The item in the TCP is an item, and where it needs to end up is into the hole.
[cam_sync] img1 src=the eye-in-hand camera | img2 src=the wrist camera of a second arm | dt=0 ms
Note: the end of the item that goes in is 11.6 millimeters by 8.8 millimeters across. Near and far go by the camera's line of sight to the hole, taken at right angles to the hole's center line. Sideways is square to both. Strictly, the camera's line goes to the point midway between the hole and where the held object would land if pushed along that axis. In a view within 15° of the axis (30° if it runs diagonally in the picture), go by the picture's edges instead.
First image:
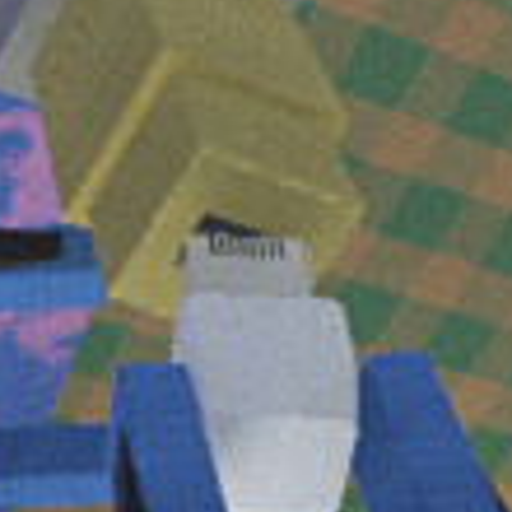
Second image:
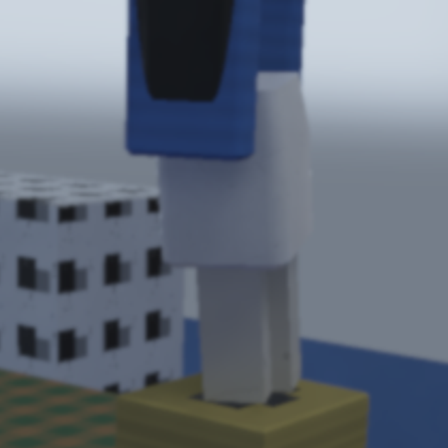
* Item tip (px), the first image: (240, 263)
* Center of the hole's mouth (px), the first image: (237, 255)
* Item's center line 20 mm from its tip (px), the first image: (258, 382)
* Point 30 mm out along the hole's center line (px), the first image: (307, 455)
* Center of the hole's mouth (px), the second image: (245, 393)
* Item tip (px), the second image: (247, 383)
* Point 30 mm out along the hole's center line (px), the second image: (256, 111)
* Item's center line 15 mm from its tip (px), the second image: (240, 249)
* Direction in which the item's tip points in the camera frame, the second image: [0.04, 0.93, 0.38]
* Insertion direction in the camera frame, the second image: [-0.04, 0.96, 0.26]
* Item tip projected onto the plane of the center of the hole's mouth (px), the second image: (246, 393)
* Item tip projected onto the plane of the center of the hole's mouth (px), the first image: (238, 257)

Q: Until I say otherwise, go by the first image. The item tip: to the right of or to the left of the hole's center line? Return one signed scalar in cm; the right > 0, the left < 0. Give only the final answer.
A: 0.0

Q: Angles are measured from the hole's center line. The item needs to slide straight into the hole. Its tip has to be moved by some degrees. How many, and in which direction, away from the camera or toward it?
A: 5.9 degrees, toward the camera.

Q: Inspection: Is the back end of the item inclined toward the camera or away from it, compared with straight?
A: The back end is inclined 5.9° toward the camera.

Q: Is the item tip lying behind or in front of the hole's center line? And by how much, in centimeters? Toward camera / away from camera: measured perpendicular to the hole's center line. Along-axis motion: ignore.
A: 0.0 cm

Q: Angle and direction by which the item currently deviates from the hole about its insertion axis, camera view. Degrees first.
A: 23.0° counterclockwise

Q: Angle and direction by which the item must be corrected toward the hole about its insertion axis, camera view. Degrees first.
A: 23.0° clockwise

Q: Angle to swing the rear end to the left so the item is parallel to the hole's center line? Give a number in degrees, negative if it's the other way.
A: -6.0

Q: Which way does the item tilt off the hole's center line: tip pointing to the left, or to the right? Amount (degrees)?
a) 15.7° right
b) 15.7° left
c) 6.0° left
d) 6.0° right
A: d

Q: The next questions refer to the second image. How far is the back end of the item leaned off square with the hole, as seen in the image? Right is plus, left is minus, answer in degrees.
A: -4.6°

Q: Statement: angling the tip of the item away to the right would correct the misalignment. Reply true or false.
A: false
